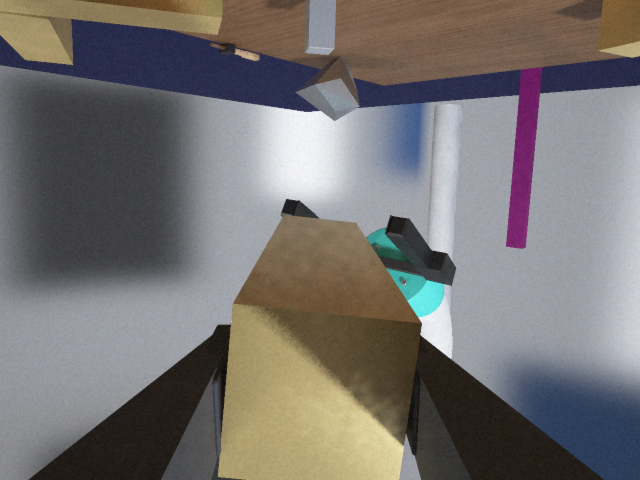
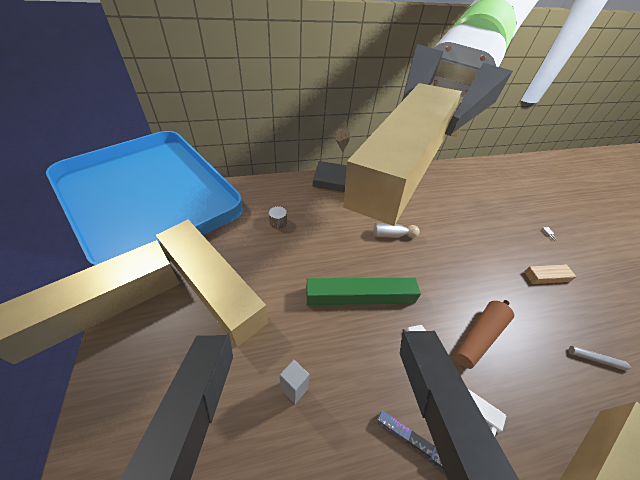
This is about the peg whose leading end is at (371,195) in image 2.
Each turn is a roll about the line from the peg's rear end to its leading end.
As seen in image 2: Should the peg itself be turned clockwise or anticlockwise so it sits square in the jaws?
Clockwise
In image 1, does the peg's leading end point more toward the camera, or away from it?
Away
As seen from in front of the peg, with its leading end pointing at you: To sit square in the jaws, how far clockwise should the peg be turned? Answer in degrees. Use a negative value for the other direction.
6
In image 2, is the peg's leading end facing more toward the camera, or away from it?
Toward
